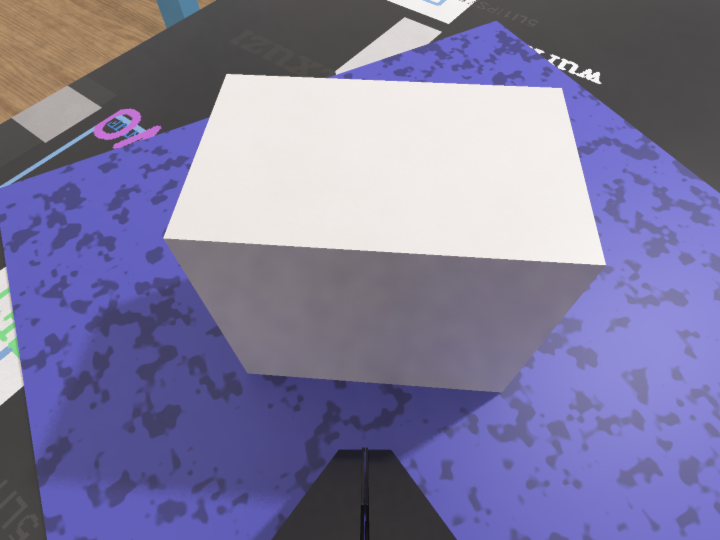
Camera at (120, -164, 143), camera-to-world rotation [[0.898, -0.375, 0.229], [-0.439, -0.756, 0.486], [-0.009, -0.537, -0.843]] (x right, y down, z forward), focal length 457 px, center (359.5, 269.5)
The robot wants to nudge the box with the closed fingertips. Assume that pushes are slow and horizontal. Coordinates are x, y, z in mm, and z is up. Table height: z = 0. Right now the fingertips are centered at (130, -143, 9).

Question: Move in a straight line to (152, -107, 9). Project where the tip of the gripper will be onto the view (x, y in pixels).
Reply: (375, 325)

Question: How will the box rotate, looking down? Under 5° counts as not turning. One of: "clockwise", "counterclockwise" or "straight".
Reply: straight

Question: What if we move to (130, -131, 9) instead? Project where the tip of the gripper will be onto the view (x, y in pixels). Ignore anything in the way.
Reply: (347, 422)
